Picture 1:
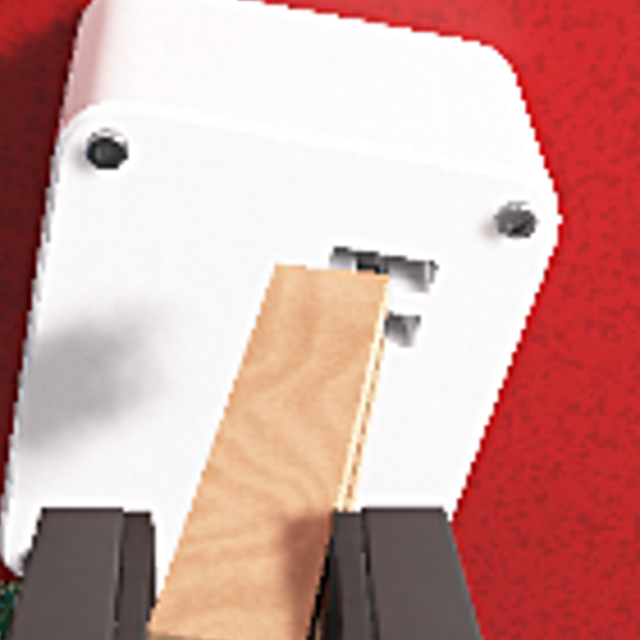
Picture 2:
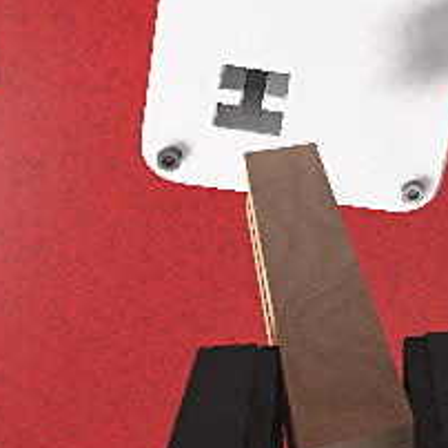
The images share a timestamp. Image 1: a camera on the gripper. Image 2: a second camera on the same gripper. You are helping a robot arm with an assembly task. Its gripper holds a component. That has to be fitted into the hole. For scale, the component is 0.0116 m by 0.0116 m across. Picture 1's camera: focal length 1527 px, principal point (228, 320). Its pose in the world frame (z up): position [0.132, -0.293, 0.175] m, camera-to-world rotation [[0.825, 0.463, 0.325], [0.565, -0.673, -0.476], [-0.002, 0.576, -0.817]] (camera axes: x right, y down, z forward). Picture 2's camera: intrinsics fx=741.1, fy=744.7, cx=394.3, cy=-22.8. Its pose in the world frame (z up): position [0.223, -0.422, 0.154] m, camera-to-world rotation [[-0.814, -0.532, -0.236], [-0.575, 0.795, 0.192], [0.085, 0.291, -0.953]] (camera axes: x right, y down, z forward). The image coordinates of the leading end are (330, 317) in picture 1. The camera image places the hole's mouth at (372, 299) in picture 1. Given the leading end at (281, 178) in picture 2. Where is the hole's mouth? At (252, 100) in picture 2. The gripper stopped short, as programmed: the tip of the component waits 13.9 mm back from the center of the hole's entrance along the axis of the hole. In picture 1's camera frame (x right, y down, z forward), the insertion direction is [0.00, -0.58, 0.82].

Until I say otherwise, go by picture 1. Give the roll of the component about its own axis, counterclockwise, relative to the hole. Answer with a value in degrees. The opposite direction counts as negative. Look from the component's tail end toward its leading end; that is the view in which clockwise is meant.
12
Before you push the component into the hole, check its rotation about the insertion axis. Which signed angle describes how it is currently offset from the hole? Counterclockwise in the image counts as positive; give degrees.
+12°
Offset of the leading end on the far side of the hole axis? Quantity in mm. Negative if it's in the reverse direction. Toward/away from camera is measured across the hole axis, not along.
-8
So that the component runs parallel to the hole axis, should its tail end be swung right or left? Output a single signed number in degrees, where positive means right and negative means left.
11
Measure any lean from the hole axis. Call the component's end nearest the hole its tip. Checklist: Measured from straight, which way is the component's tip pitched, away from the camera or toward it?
The tip is pitched 4° away from the camera.
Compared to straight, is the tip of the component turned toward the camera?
No
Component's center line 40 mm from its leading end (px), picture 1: (257, 579)
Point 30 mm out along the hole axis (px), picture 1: (395, 474)
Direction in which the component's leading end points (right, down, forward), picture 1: [0.20, -0.54, 0.82]
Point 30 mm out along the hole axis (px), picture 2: (231, 197)
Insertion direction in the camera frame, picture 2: [-0.09, -0.29, 0.95]
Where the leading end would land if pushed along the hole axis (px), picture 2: (285, 136)
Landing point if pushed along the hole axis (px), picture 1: (323, 244)
